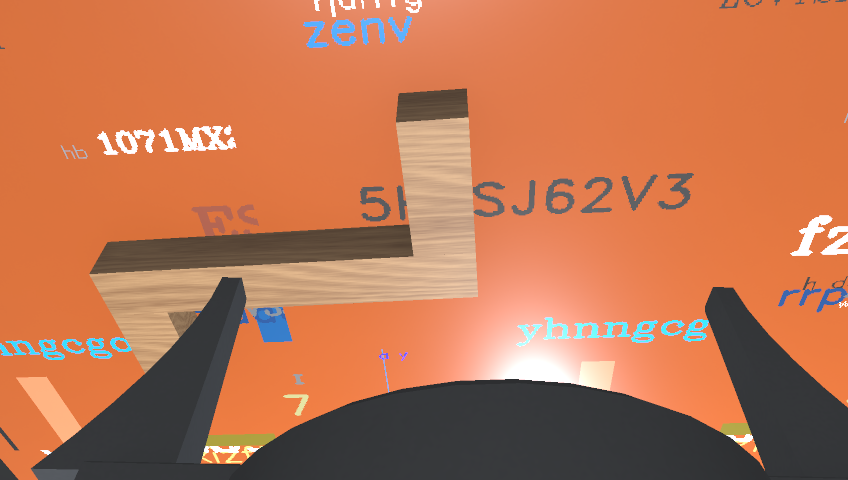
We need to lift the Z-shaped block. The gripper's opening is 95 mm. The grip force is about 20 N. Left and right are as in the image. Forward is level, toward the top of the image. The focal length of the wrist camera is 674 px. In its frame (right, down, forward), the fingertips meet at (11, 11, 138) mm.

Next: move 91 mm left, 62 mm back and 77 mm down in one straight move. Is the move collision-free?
No.
